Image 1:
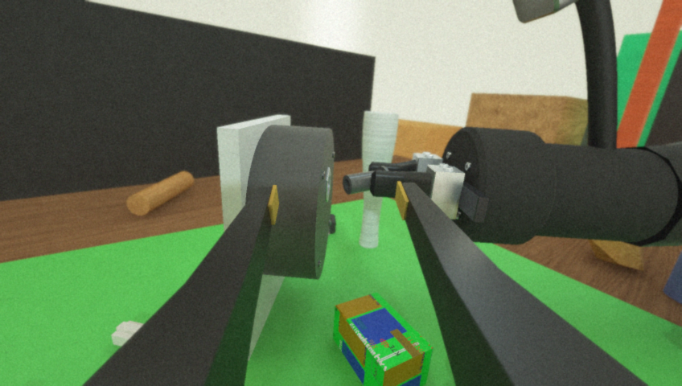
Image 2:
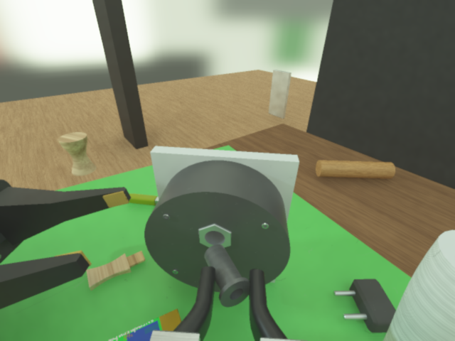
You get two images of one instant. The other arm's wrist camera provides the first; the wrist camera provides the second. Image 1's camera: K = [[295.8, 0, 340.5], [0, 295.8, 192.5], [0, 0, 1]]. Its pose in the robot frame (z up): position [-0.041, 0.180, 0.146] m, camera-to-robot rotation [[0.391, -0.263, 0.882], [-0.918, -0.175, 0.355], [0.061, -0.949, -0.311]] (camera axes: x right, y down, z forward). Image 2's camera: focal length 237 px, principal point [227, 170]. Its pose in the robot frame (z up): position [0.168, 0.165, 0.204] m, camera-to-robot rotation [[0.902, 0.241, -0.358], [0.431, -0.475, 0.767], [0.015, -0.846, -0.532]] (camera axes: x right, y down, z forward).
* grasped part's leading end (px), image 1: [347, 184]
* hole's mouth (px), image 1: [328, 185]
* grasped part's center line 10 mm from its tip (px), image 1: [360, 182]
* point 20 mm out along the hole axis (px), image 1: [361, 187]
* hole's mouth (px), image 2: [214, 238]
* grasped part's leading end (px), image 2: [214, 252]
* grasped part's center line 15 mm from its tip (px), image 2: [225, 273]
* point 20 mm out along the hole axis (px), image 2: [209, 266]
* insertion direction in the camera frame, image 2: [0.11, -0.53, 0.84]
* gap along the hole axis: 11 mm
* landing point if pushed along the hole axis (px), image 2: [217, 237]
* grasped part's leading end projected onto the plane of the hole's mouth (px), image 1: [329, 183]

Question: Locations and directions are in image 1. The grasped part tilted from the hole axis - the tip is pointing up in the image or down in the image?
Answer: down

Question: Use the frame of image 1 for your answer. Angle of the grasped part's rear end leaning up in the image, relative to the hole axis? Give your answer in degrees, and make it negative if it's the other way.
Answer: 13

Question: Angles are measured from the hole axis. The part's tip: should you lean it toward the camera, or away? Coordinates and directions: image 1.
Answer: away

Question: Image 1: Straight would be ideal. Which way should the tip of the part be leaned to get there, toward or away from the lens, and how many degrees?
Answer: Away from the lens, 29°

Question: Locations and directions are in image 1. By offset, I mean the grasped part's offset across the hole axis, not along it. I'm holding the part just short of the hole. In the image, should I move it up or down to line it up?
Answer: down

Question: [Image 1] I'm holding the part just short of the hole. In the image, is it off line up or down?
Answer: up
